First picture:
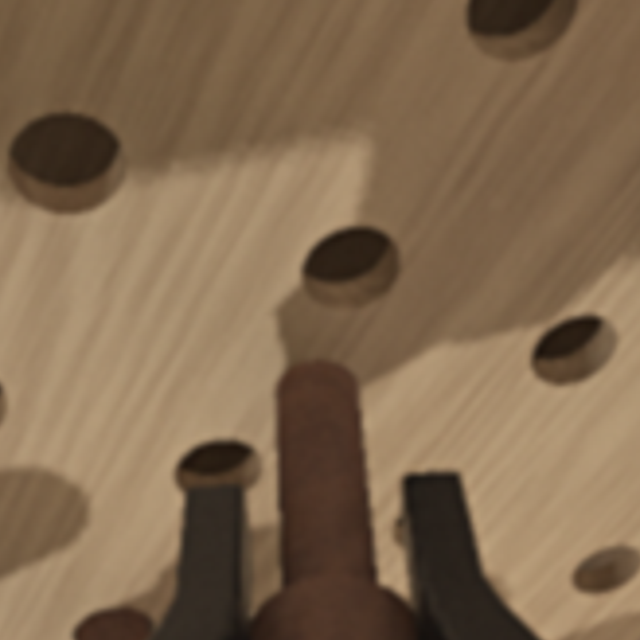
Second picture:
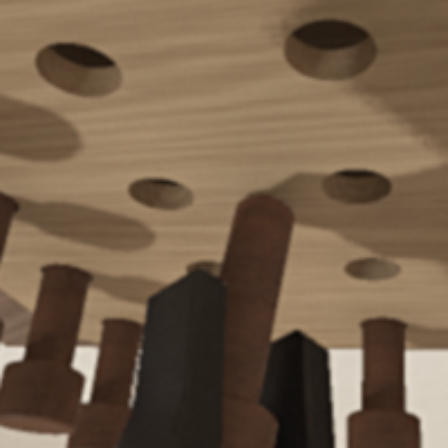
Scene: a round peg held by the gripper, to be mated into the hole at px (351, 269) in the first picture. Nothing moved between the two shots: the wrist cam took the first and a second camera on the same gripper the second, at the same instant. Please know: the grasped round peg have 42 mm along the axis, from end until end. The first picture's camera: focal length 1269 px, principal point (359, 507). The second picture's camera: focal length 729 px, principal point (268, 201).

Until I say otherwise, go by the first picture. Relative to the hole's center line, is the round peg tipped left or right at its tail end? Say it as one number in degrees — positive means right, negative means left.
-9

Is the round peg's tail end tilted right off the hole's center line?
no

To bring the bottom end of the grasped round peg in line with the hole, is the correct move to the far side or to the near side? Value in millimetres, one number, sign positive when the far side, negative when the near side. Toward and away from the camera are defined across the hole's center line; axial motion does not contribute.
-12

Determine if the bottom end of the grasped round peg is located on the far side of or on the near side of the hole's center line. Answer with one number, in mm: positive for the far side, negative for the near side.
12

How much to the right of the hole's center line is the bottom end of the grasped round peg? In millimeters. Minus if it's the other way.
-7

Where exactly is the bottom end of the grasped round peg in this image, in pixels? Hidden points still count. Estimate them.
(316, 382)

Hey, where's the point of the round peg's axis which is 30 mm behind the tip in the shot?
(331, 606)

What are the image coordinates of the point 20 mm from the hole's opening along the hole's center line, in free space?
(399, 402)

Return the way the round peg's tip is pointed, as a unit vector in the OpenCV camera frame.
[-0.07, -0.74, 0.67]

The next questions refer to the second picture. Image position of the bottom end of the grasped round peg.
(267, 206)

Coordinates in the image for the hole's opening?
(356, 187)

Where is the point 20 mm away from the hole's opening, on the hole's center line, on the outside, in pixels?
(354, 319)

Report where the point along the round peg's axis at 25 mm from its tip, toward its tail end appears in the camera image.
(232, 359)

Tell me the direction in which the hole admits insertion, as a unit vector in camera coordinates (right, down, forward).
[0.07, -0.88, 0.48]

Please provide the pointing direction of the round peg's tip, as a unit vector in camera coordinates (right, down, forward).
[0.18, -0.81, 0.56]

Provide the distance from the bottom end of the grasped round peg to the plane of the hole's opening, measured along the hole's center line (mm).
1 mm

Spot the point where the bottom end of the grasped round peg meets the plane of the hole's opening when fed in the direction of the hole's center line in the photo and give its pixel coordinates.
(267, 202)

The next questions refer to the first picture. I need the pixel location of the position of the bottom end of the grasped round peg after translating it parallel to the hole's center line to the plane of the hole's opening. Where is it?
(315, 379)

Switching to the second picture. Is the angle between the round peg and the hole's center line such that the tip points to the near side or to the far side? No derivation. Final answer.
far side

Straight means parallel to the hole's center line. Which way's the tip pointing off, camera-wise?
Away from the camera.
